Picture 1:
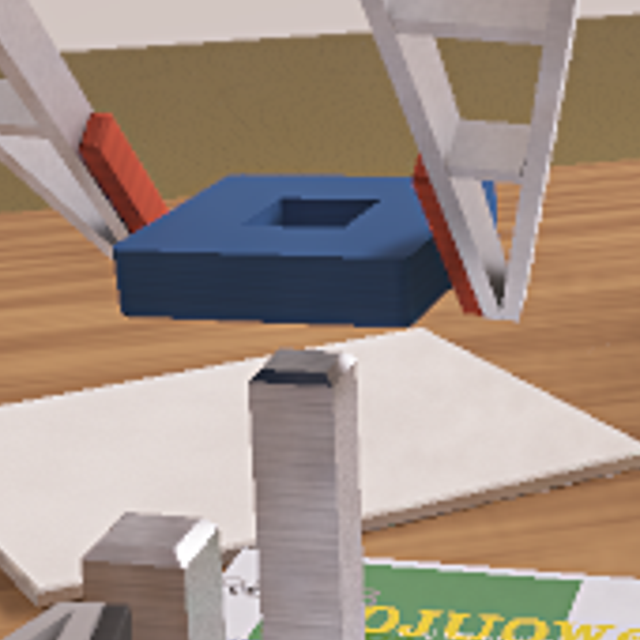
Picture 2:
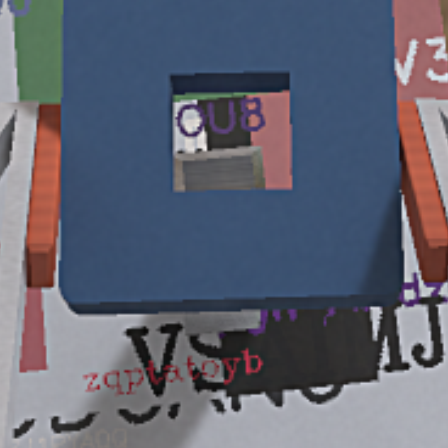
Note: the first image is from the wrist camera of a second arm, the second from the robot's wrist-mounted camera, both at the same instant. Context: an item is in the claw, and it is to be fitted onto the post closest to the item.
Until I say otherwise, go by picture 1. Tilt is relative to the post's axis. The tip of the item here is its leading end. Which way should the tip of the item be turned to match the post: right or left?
Left
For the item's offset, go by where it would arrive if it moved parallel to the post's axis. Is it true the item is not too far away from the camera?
No
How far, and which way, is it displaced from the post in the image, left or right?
1.9 mm right
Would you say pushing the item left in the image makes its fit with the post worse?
No
